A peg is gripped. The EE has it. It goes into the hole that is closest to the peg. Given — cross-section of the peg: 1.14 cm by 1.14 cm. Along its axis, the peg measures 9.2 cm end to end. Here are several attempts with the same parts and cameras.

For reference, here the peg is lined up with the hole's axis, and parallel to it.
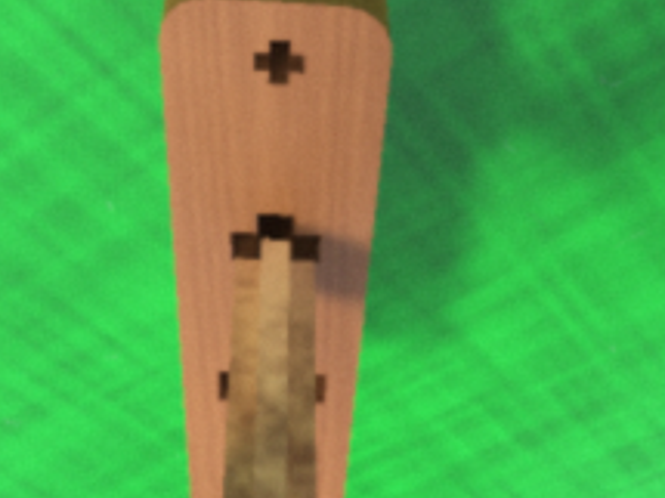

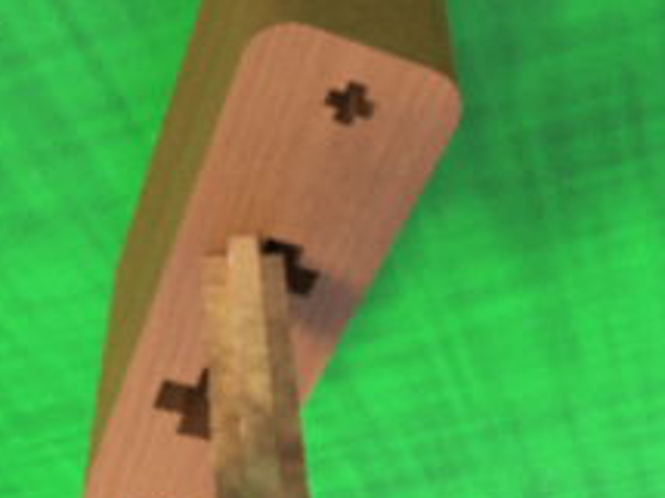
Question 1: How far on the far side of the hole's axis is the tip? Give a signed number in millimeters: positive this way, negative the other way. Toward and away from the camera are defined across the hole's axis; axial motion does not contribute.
-2.0
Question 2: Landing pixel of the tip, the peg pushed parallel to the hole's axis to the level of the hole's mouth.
[242, 262]
